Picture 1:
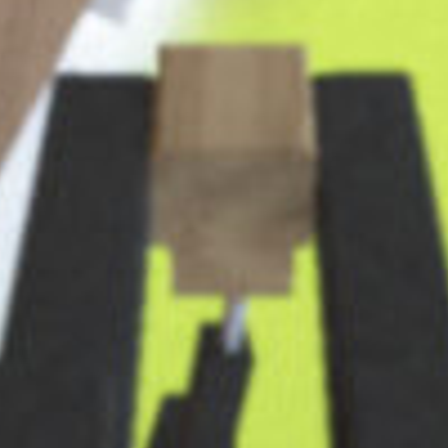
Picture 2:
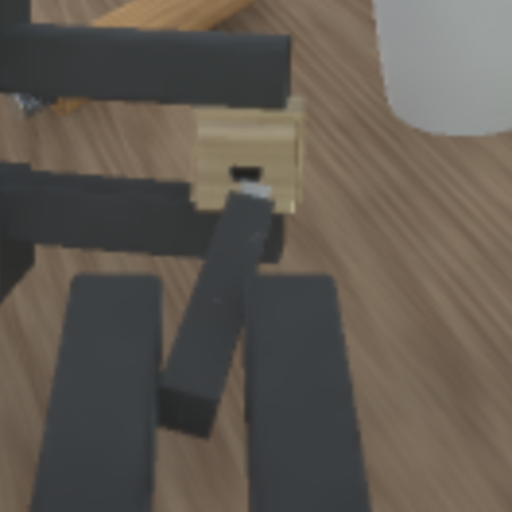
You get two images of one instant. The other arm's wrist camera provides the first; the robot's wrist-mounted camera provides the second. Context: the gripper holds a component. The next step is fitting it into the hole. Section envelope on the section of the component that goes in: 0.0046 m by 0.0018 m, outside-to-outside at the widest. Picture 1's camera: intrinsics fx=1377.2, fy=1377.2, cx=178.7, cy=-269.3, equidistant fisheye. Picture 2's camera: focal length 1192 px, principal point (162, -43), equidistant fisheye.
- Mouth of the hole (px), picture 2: (245, 174)
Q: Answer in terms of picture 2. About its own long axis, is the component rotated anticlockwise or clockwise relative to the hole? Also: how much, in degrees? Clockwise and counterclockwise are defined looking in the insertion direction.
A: Unclear from this view: probably between 25° clockwise and 9° anticlockwise. I'd look again from closer, or from another side.
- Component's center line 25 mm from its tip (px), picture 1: (208, 427)
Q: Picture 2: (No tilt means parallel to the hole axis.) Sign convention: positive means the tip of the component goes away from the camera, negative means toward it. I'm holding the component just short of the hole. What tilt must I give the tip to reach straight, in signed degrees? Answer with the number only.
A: 9
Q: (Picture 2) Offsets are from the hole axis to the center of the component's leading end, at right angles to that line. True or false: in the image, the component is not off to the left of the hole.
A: True
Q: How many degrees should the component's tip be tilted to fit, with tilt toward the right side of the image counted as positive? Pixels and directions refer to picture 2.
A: -6°
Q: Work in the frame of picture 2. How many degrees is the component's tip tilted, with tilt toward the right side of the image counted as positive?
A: 6°
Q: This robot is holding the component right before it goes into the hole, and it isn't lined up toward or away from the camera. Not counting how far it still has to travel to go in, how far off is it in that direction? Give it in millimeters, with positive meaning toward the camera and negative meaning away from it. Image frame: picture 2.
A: +0.8 mm
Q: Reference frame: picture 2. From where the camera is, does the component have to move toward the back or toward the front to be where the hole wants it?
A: back
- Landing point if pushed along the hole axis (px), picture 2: (257, 170)
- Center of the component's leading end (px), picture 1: (237, 292)
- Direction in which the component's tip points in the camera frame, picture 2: [0.21, -0.26, 0.94]
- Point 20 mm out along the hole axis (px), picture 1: (231, 356)
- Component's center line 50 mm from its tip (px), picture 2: (198, 367)
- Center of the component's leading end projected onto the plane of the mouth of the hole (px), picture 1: (238, 237)
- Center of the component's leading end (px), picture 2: (256, 188)
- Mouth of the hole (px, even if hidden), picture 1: (232, 249)
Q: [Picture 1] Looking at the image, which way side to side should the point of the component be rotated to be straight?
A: Left
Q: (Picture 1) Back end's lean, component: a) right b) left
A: b
